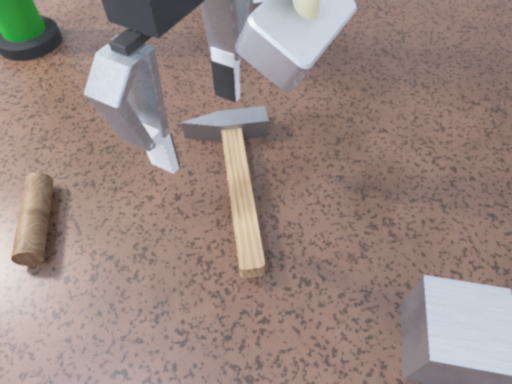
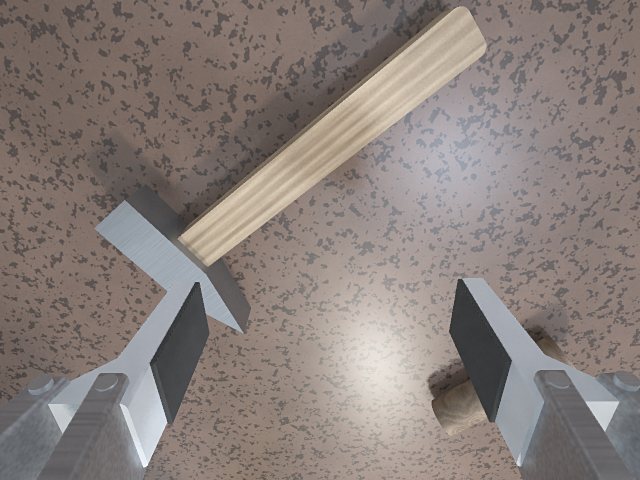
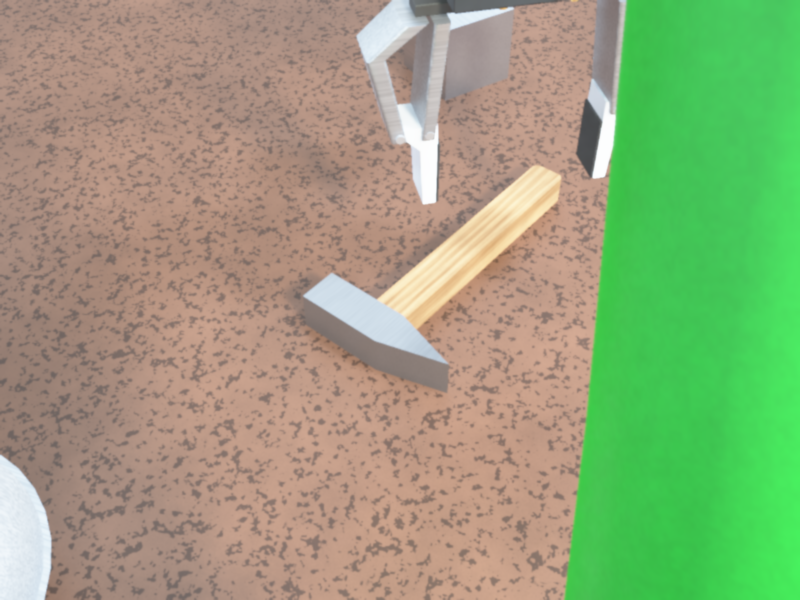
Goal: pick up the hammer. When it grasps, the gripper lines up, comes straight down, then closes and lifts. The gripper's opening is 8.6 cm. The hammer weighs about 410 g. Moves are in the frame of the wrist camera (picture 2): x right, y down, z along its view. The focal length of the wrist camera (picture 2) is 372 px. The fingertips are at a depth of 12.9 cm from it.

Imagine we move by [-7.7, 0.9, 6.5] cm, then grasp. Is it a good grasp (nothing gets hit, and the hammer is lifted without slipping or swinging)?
No

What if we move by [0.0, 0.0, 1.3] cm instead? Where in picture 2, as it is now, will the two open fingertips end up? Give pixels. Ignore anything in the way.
[215, 302] and [441, 300]

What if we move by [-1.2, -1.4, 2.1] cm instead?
[191, 265] and [404, 262]

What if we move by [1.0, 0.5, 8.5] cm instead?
[267, 290] and [417, 288]

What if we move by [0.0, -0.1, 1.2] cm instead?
[215, 299] and [442, 296]

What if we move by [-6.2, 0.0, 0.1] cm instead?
[29, 307] and [272, 305]

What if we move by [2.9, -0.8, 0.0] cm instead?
[289, 285] and [538, 282]

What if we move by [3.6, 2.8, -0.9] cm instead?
[306, 399] and [574, 397]
